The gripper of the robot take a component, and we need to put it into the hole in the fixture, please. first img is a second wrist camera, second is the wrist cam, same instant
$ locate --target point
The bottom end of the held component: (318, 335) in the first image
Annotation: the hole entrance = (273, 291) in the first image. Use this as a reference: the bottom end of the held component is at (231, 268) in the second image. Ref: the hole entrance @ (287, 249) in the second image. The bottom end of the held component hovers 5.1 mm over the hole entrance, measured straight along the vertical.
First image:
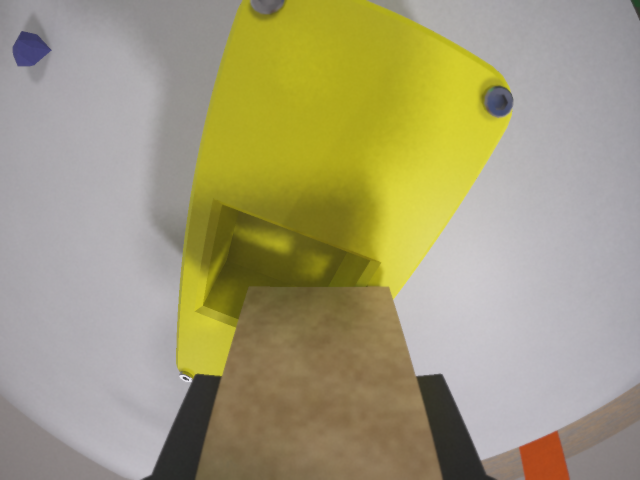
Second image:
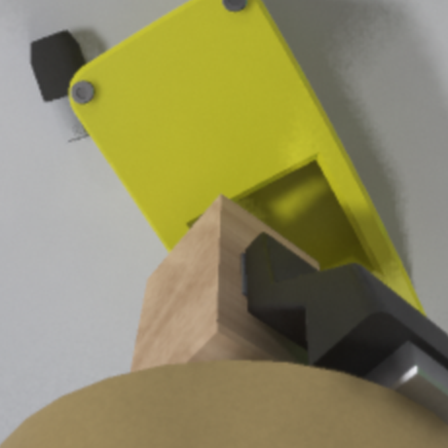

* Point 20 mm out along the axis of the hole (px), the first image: (253, 355)
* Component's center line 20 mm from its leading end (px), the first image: (318, 399)
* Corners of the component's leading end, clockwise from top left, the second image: (222, 196), (312, 261), (240, 331), (152, 276)
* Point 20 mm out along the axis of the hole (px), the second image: (292, 281)
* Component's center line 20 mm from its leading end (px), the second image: (231, 314)
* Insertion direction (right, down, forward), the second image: [0.02, -0.52, 0.85]
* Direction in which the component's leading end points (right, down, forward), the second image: [0.00, -0.64, 0.77]
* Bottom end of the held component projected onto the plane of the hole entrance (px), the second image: (232, 260)
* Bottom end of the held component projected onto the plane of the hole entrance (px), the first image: (320, 320)

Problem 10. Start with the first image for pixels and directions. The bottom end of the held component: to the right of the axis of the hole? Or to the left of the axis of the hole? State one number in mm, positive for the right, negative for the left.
+13.6

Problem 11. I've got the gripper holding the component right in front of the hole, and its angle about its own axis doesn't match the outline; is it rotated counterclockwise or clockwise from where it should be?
It's rotated 21° counterclockwise from where it should be.

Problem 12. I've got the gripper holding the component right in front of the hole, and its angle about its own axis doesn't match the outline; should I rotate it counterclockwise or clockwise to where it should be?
Rotate it 21° clockwise.

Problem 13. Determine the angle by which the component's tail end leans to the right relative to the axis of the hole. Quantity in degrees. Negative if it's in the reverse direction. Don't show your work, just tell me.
+5

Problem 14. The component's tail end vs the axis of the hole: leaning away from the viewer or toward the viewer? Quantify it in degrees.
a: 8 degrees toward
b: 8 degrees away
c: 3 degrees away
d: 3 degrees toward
a

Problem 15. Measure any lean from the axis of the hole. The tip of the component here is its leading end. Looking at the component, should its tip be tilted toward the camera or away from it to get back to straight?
toward

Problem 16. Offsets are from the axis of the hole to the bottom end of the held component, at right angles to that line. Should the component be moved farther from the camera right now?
No

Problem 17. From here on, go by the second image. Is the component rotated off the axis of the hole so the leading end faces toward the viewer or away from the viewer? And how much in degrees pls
9 degrees toward

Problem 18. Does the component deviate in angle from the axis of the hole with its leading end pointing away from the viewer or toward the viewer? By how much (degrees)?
9 degrees toward

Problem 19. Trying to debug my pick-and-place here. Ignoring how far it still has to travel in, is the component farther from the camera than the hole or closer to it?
Farther

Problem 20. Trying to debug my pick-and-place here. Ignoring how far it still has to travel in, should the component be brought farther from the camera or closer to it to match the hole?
Closer
